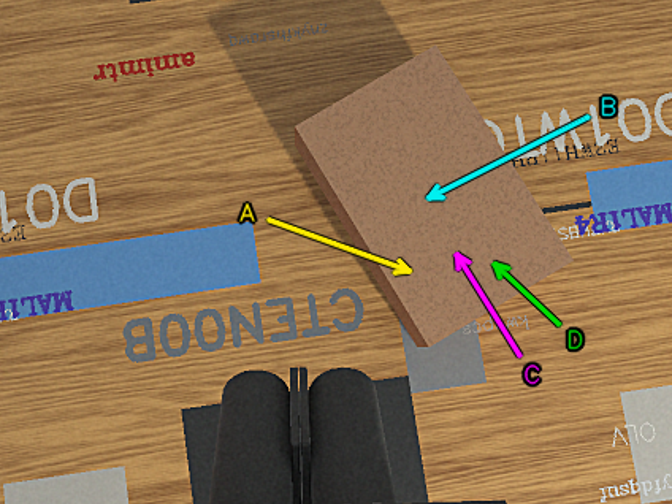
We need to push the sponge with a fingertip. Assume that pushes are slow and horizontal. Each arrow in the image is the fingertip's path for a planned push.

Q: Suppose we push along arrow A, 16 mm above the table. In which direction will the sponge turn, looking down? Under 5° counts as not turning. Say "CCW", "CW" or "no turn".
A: CCW

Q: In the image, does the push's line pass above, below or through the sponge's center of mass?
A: Below it

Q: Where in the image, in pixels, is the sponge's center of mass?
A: (426, 199)

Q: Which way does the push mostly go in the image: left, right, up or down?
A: right
